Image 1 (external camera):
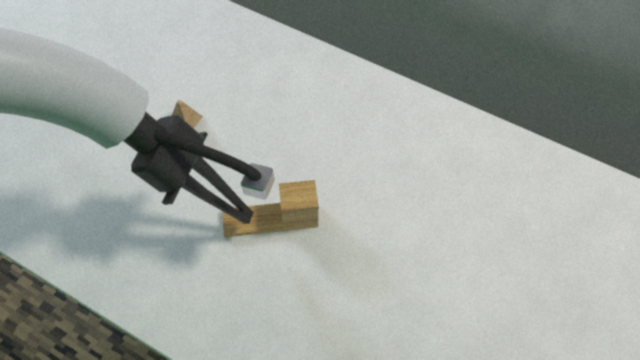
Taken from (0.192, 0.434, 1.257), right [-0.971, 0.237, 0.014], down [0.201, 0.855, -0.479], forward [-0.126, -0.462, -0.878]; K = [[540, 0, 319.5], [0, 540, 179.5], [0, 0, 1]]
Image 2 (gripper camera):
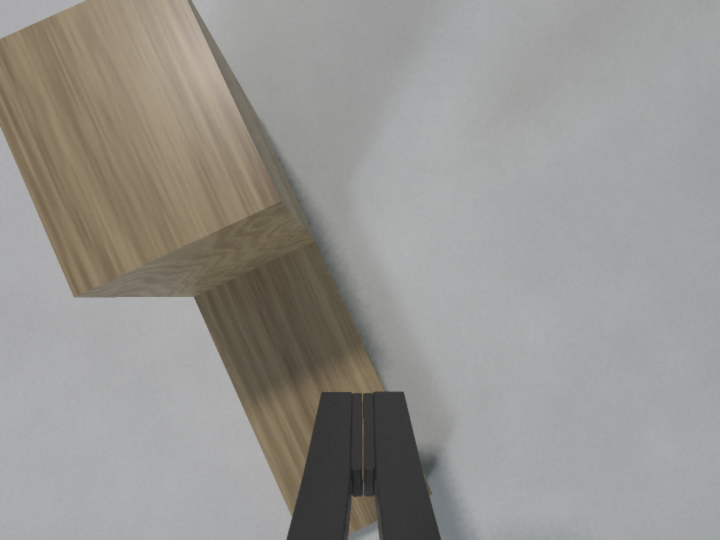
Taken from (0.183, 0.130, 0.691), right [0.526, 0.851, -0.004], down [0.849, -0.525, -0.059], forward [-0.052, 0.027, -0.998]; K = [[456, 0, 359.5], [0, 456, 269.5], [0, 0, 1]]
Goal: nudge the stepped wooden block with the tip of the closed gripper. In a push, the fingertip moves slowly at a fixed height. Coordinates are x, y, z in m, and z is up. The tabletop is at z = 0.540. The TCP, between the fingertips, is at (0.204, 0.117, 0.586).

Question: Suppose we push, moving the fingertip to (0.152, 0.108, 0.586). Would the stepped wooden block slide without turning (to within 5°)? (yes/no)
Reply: yes

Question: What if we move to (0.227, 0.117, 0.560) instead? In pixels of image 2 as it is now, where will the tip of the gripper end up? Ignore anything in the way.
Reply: (405, 454)

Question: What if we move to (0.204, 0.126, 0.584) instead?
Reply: (397, 382)
